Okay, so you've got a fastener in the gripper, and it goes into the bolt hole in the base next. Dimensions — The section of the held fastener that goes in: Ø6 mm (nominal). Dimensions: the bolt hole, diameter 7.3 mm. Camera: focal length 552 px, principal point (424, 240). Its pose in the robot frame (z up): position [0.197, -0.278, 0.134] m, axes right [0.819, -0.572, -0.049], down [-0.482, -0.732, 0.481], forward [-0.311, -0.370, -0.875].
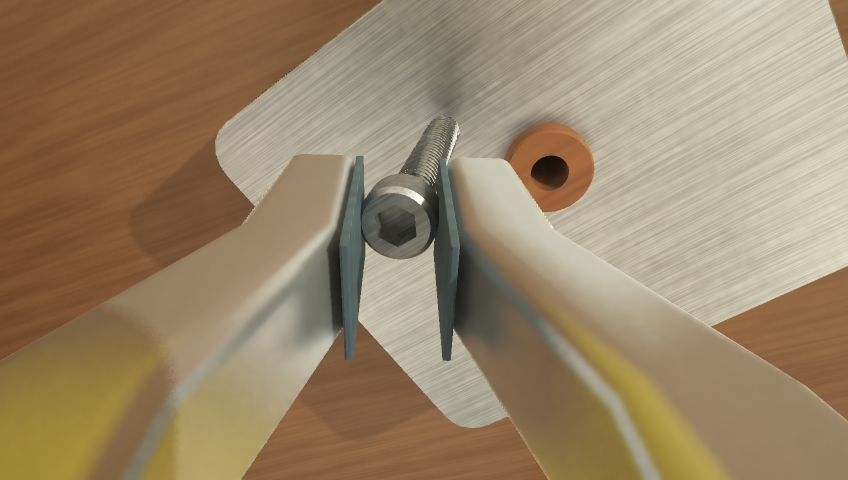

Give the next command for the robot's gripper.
Tilt the fastener's back end 6 degrees right and 4 degrees away from the camera, pivoting on its tip. Shift the fastener 17.6 mm right and 13.6 mm away from the camera. Then push it straight in.
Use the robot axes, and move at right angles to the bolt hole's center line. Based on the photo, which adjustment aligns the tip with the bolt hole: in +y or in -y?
-y
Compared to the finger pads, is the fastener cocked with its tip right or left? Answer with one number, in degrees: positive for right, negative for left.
11
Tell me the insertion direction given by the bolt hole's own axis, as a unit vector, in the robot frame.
[0.00, 0.00, -1.00]
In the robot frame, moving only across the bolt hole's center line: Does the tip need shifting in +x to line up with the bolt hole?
yes
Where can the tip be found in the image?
(444, 130)
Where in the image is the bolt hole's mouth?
(549, 173)
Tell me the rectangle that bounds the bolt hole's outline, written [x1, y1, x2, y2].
[530, 155, 568, 190]
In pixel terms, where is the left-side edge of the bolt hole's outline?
(530, 177)
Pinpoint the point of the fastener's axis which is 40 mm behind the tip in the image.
(399, 218)
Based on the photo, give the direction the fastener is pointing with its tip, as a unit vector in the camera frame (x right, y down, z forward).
[0.16, -0.43, 0.89]
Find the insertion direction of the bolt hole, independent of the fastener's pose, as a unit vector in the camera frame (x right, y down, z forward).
[0.05, -0.48, 0.88]
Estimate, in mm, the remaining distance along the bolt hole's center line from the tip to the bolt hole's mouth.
2.1 mm
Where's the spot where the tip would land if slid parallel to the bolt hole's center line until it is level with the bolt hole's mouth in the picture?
(444, 127)
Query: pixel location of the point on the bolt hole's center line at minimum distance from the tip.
(551, 177)
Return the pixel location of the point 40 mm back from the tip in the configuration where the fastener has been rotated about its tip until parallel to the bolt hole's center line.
(438, 234)
